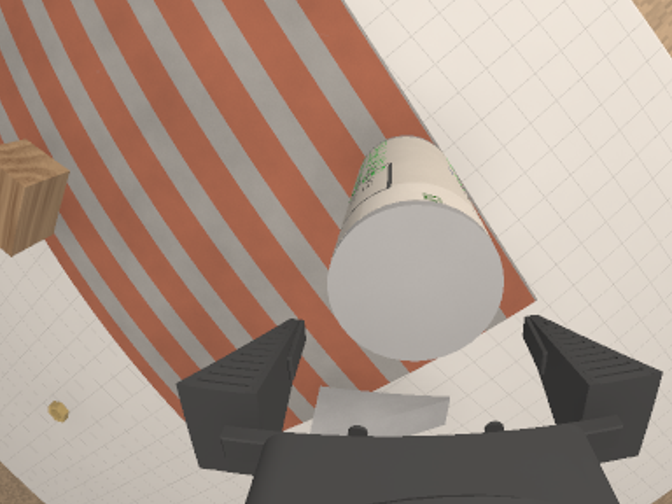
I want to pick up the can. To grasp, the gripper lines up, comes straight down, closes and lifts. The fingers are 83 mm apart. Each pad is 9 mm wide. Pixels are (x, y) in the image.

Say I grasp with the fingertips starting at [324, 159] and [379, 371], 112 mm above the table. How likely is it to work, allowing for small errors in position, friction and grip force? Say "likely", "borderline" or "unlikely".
borderline
